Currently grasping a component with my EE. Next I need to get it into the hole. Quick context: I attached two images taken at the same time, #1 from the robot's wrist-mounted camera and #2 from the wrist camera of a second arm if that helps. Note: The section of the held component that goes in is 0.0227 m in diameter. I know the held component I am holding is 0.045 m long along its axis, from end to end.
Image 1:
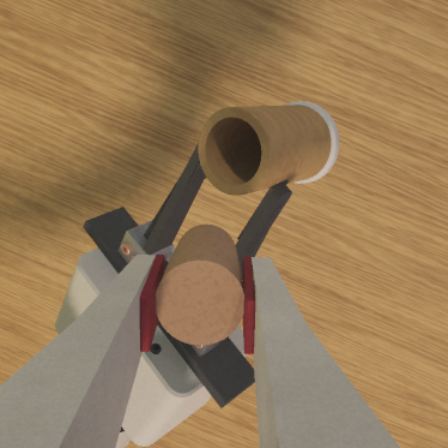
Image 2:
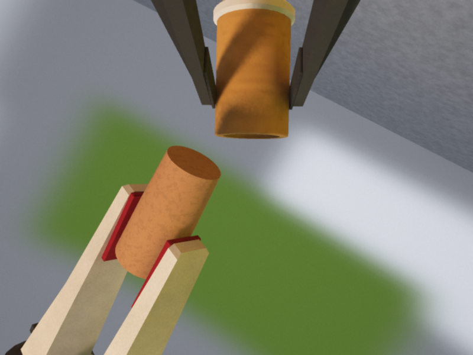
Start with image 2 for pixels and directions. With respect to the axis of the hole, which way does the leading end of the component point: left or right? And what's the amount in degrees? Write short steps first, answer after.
Leading end at (194,162)
30 mm back along its center line: (160,227)
If it were straight, that would be at (193,248)
The difference has a component of 36.4 px left
At about 2.77 px/mm, that's 36.4 / 2.77 = 13.1 mm
Its rear end leans asin(13.1 / 30) = 26° that way, so its leading end points right
Answer: Right, 26°
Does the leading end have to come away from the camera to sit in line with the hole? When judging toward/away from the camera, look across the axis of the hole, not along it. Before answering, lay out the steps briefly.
Image 2: leading end at (194,162), hole at (251,136)
Image 1: leading end at (206,253), hole at (232,151)
Let g be the gap along the axis, d the offset away from image 2's camera, and s the offset to the right in image 2
s ≈ -21.3 mm
In image 2 it looks 9.2 mm out along the axis: 1.0 g + 0.08 d + 0.01 s = 9.2
In image 1 it looks 13.3 mm out along the axis: 0.57 g - 0.65 d + 0.49 s = 13.3
Solving: g = 11.5 mm, d = -26.4 mm
Answer: Yes
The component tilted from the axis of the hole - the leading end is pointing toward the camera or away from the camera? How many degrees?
Toward, 24°
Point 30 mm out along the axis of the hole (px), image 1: (176,159)
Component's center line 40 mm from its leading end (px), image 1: (200,296)
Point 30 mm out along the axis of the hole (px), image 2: (249,208)
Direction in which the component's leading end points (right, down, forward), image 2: [0.47, -0.80, -0.38]
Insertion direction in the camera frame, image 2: [0.02, -1.00, -0.03]
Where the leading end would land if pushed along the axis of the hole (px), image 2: (195,129)
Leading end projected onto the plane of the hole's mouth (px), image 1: (225,246)
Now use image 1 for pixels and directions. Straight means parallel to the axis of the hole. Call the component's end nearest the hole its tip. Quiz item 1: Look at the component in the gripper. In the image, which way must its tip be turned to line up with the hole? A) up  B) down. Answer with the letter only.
B
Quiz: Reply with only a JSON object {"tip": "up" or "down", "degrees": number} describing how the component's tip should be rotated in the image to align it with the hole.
{"tip": "down", "degrees": 12}
